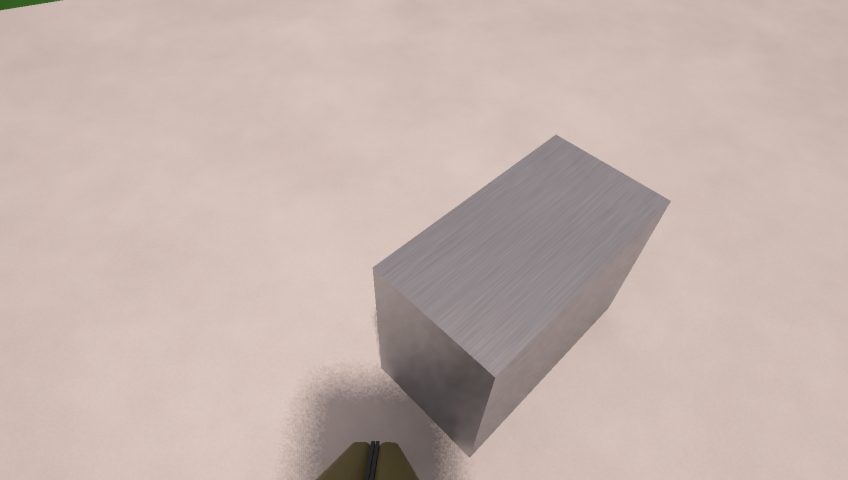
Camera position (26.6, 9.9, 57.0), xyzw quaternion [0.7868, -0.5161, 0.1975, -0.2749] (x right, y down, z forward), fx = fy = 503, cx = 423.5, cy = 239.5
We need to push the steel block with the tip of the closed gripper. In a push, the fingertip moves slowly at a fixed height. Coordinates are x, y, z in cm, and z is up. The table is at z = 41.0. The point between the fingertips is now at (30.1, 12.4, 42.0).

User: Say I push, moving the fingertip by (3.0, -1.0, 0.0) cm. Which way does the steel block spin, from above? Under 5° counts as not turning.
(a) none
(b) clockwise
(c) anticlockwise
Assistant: a
